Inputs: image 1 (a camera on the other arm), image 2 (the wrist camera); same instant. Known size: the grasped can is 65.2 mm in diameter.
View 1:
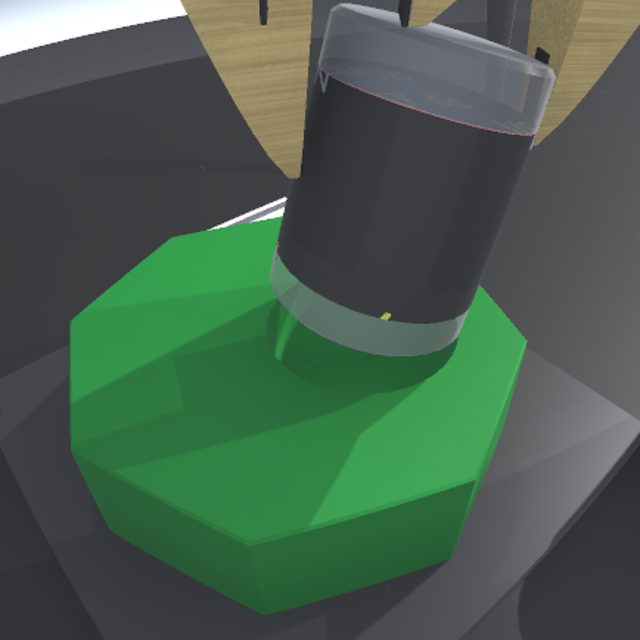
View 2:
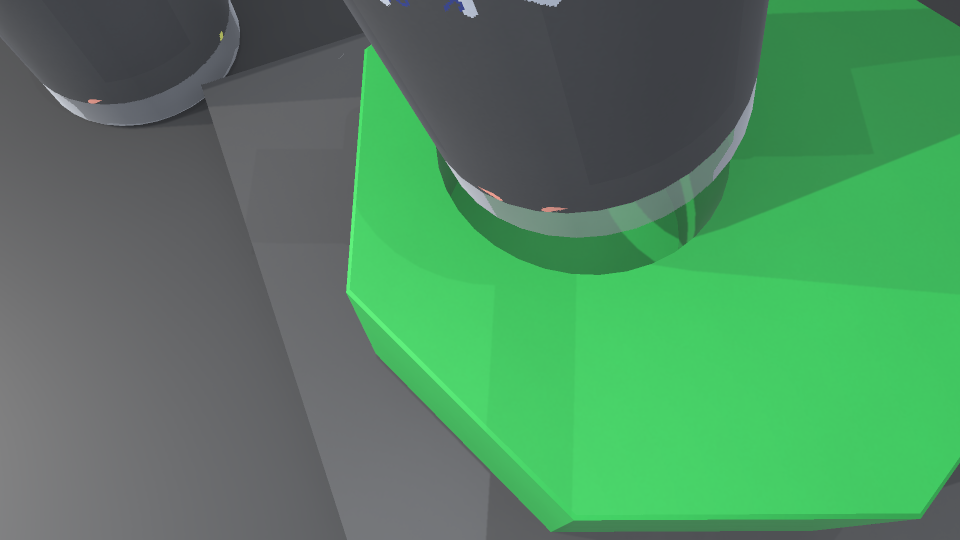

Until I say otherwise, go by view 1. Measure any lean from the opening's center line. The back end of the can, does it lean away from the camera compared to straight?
Yes

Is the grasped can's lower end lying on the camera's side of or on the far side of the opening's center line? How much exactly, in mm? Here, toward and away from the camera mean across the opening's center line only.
1.7 mm to the camera's side

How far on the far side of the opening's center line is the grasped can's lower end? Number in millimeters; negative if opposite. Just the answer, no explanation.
-1.7
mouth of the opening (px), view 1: [362, 323]
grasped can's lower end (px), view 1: [366, 298]
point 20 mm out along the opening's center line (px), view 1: [364, 276]
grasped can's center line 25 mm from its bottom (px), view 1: [387, 231]
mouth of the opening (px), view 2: [582, 139]
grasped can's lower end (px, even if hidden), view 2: [588, 99]
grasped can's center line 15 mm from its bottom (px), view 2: [578, 55]
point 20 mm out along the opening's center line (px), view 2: [595, 83]
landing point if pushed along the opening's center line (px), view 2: [581, 132]
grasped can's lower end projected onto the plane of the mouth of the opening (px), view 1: [365, 327]

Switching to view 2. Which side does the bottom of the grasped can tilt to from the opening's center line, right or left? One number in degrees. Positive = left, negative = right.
-15

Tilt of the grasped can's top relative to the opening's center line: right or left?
left
